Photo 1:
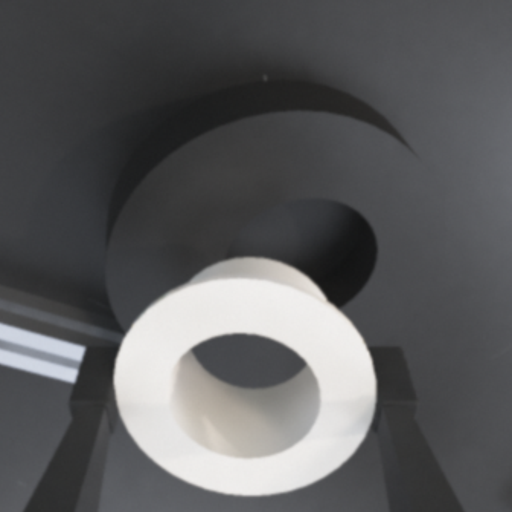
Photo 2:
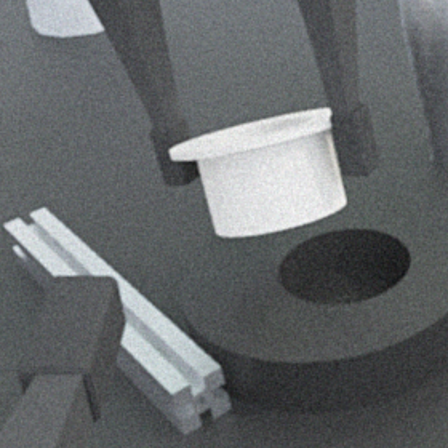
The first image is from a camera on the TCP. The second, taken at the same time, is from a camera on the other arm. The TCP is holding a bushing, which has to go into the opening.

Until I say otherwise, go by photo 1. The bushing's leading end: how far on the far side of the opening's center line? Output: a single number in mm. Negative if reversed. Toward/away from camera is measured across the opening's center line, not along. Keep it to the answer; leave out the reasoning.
0.3
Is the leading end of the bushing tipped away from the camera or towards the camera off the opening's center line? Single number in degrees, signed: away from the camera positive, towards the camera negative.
18
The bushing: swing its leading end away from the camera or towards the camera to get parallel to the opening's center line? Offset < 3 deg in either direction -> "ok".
Towards
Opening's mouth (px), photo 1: (302, 265)
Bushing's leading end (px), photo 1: (251, 334)
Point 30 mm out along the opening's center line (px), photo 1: (332, 352)
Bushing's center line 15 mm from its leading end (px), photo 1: (247, 370)
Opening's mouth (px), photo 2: (344, 264)
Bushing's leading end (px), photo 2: (281, 216)
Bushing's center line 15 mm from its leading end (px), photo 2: (268, 165)
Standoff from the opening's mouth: 17.8 mm
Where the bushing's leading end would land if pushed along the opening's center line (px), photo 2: (290, 266)
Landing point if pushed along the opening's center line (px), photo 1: (240, 284)
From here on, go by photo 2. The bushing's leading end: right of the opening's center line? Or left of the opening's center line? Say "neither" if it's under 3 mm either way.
Left
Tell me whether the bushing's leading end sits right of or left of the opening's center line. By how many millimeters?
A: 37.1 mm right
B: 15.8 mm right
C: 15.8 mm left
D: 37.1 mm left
C
